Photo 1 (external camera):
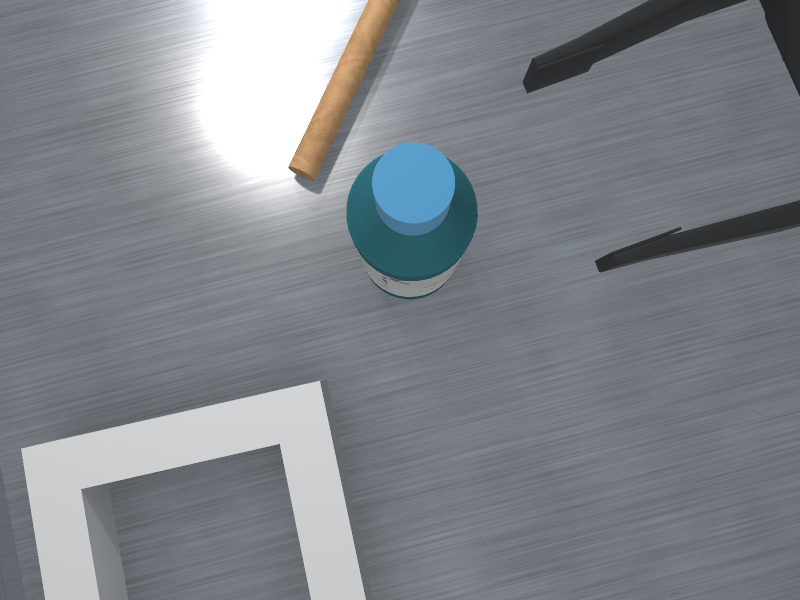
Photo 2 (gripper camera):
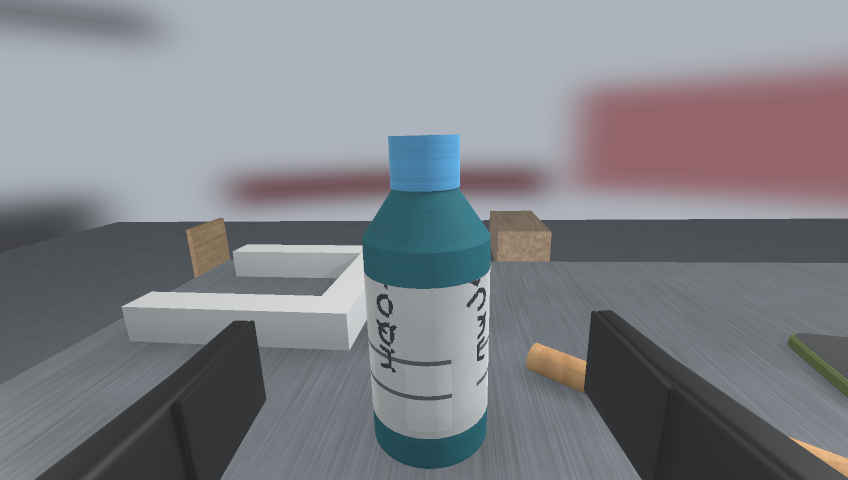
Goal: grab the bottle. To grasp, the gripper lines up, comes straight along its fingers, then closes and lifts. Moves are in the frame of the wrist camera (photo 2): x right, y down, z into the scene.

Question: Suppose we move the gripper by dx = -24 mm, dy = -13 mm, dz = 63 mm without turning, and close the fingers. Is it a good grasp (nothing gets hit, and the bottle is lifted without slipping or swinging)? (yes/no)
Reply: no
